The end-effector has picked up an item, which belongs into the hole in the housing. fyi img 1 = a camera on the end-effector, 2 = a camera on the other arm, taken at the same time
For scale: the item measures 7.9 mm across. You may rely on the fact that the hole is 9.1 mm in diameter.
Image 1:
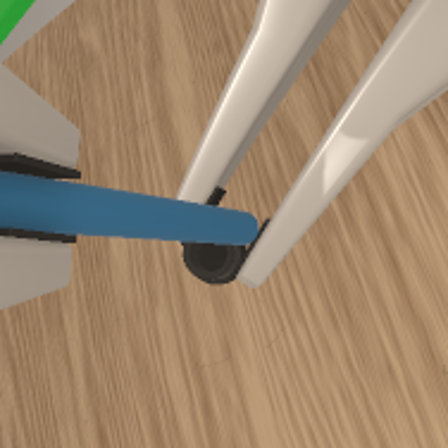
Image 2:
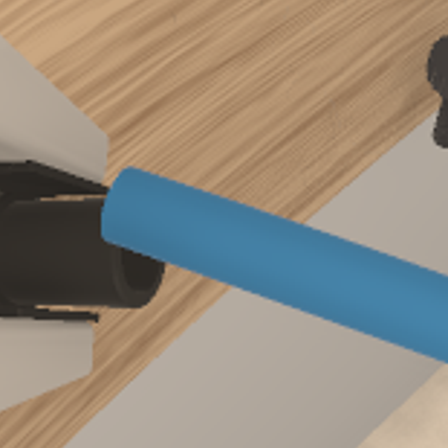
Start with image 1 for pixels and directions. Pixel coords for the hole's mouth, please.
(208, 253)
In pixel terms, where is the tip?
(243, 228)
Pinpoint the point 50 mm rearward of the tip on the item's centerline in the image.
(122, 214)
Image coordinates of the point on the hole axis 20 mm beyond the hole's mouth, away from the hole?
(195, 250)
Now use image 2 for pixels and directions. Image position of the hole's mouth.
(142, 253)
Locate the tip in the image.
(119, 204)
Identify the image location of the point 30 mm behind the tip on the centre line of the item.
(398, 301)
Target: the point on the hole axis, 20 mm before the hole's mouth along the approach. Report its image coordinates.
(310, 256)
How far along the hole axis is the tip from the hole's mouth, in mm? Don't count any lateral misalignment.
2.3 mm
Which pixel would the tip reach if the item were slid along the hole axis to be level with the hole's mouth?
(101, 204)
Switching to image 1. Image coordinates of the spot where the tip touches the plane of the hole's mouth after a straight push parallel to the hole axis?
(243, 229)
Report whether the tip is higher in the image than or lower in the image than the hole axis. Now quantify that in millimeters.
Higher, 5.7 mm
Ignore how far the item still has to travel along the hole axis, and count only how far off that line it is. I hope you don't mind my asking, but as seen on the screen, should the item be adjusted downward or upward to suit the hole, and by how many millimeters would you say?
Downward, 5.7 mm
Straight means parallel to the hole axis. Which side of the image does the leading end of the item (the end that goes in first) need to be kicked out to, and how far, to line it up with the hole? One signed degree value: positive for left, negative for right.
20°
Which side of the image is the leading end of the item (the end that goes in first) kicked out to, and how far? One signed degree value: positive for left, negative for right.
-20°
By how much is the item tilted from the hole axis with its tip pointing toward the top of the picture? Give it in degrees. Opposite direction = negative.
0
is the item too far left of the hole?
no
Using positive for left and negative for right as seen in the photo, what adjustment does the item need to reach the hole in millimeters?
+8.4 mm
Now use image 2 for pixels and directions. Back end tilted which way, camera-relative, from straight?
Away from the camera.
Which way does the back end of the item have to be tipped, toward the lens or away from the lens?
Toward the lens
